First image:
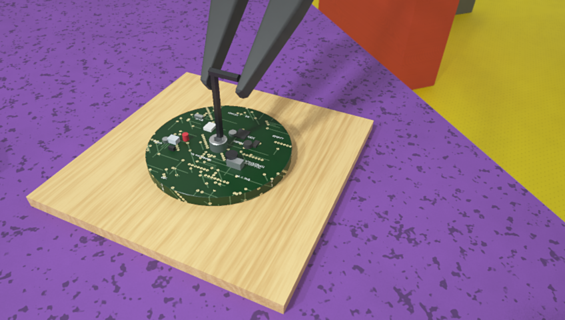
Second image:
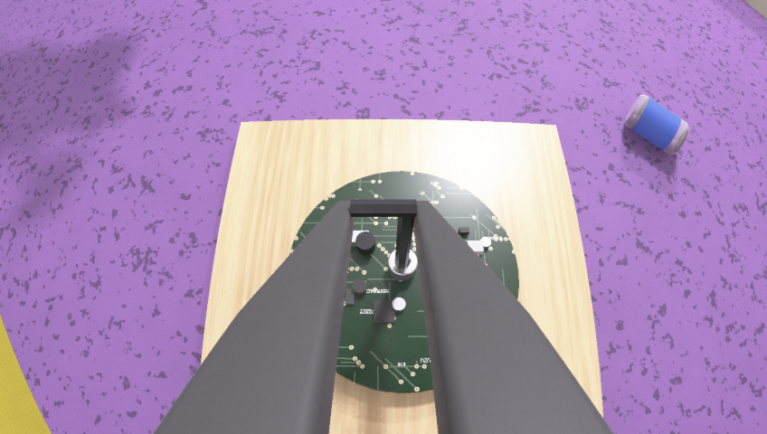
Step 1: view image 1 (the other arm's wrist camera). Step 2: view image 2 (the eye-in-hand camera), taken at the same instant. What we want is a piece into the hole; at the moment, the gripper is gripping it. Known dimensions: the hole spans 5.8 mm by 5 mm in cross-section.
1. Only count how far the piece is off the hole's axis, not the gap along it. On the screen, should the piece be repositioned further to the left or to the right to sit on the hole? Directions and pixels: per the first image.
It should be repositioned further to the left.
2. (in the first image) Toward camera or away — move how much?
1 mm toward the camera.
